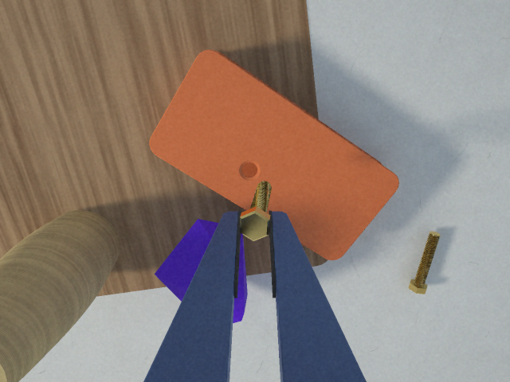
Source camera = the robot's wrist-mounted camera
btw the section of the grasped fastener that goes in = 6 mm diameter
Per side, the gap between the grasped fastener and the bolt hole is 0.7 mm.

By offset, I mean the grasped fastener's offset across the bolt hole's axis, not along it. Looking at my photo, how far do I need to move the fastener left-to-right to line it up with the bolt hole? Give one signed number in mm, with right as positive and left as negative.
-6.3 mm
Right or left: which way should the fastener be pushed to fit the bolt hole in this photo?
It should be pushed to the left.
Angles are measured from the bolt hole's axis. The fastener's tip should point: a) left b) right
a
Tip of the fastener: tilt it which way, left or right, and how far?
6° to the left
